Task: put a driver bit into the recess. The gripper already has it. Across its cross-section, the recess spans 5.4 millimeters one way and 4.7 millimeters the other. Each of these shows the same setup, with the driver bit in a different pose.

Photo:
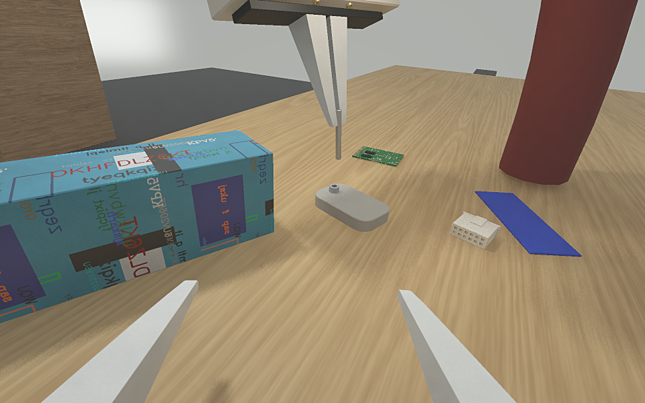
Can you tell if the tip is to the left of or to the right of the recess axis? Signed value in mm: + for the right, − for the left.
1.4
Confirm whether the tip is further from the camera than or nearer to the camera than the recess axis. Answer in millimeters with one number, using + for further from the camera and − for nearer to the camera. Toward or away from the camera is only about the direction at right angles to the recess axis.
-1.1
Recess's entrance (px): (334, 186)
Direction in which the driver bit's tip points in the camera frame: [0.03, 0.88, 0.47]

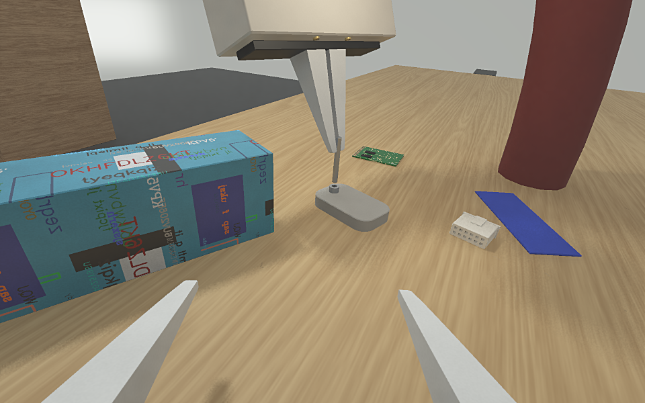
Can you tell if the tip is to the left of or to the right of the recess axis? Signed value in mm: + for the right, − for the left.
0.0
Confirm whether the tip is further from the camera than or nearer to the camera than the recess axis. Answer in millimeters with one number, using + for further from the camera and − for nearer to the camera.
0.0
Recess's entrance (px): (334, 186)
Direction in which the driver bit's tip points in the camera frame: [-0.05, 0.87, 0.50]
